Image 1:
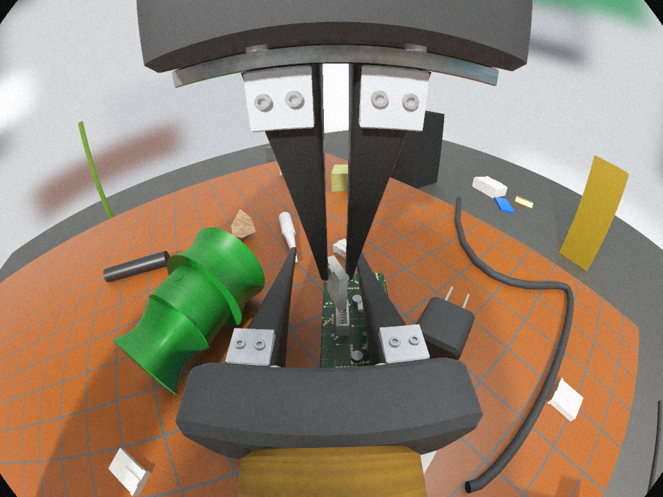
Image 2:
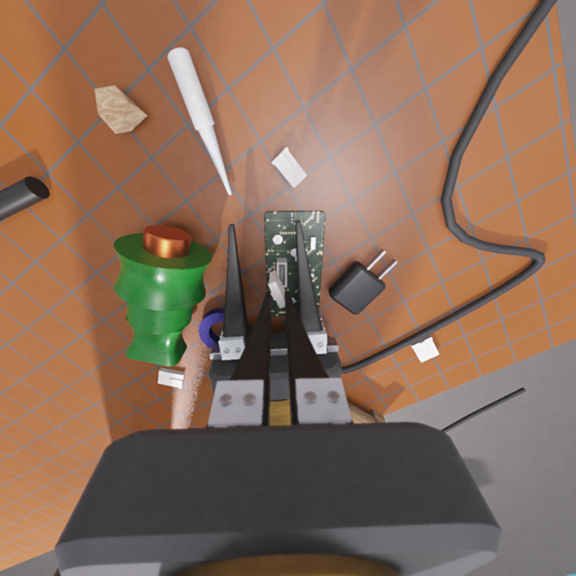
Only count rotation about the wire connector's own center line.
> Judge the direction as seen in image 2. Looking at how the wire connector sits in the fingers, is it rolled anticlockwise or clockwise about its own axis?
anticlockwise

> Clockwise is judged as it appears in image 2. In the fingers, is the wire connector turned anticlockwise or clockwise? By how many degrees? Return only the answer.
22° anticlockwise

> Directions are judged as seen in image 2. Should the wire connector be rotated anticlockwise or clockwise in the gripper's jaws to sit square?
clockwise

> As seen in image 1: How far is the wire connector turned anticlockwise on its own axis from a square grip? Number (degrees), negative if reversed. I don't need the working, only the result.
22

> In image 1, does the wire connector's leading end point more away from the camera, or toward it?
away
